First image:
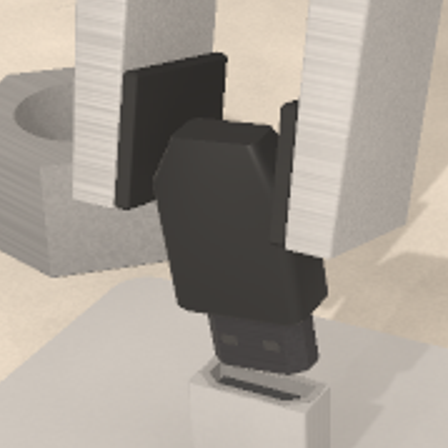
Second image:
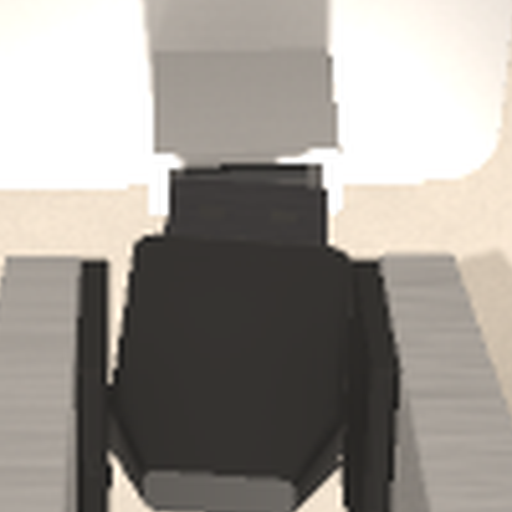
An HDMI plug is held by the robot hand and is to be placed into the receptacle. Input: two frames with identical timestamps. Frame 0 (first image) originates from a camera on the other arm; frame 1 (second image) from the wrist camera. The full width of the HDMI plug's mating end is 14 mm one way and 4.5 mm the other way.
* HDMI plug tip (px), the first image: [263, 361]
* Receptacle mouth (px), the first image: [259, 383]
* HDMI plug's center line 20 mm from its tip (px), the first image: [239, 225]
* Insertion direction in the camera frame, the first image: [0.00, 0.85, 0.52]
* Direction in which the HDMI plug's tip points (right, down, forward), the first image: [0.12, 0.85, 0.52]
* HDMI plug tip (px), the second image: [250, 197]
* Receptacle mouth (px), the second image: [246, 184]
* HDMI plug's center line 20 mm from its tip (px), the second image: [232, 370]
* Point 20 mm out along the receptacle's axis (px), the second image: [255, 345]
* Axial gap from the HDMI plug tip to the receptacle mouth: 2.8 mm
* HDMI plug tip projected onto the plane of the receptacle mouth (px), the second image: [249, 176]
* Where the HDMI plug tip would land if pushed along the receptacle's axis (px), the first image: [264, 380]
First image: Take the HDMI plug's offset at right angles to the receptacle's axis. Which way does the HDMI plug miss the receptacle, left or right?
right
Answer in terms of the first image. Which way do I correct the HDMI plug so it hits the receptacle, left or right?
left
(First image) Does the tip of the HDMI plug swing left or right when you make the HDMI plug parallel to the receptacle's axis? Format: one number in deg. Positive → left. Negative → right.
7
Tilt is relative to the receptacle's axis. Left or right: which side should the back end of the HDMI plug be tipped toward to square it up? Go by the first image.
Right
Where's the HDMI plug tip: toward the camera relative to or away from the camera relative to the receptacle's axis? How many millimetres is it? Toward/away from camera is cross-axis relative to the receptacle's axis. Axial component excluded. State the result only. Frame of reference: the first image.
Away, 0.7 mm
